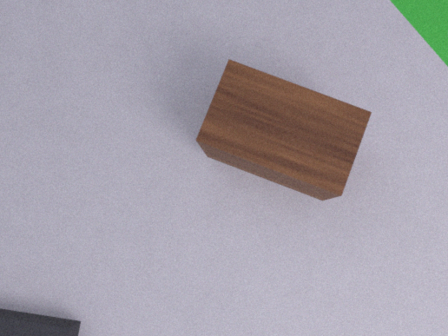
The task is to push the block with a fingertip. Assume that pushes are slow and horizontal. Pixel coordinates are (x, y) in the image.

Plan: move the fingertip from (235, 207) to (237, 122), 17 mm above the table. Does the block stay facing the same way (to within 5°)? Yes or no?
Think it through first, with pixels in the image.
In the image, it goes mostly up.
The center of mass is at (280, 137).
The push's line passes left of the center of mass.
Pushing up, left of the center of mass, turns it clockwise.
Answer: No
